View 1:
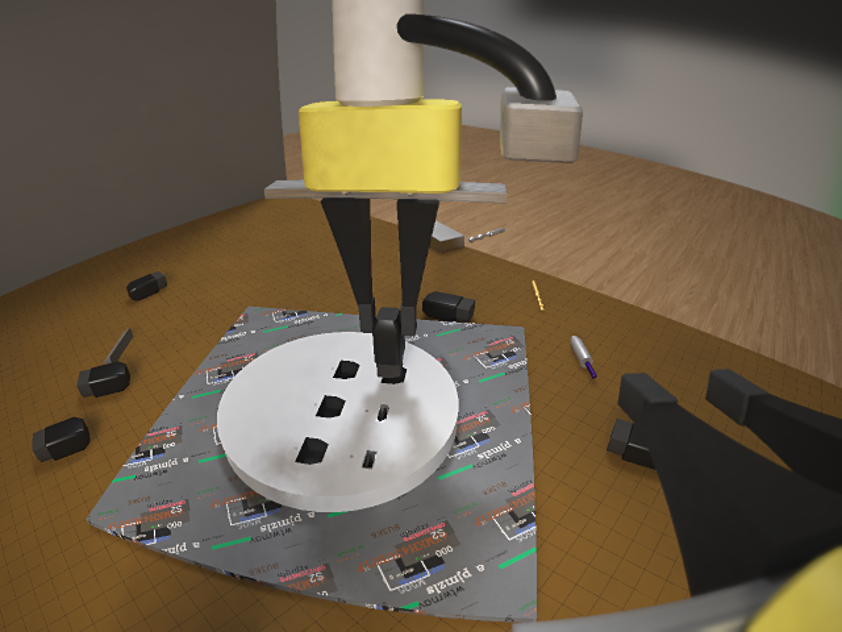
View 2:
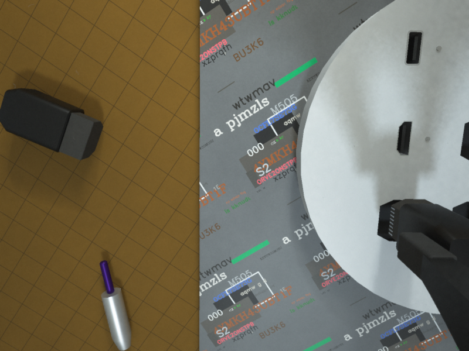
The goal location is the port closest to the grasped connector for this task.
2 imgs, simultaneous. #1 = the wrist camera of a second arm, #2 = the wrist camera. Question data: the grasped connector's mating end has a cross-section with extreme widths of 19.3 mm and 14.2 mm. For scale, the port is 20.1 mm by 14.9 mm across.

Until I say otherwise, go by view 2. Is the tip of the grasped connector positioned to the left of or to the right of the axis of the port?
right

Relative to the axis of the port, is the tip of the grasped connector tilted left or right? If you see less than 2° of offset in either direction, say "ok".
ok

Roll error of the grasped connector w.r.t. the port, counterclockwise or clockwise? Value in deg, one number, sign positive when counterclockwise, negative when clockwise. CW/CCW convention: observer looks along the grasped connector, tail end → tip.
1

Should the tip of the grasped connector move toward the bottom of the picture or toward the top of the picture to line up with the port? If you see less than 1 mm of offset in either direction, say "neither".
down

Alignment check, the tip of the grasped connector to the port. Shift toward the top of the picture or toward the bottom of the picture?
down
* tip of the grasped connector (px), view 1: (390, 369)
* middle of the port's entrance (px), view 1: (394, 374)
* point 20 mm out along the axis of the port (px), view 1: (393, 350)
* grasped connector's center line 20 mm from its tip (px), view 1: (389, 344)
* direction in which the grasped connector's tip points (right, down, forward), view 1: [0.01, 0.87, 0.49]
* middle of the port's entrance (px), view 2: (394, 220)
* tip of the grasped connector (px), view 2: (405, 220)
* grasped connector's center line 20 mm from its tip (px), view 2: (429, 236)
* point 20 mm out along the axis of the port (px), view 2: (415, 236)
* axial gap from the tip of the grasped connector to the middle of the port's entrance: 6.3 mm
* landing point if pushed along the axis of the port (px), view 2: (399, 215)
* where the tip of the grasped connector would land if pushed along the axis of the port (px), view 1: (391, 376)
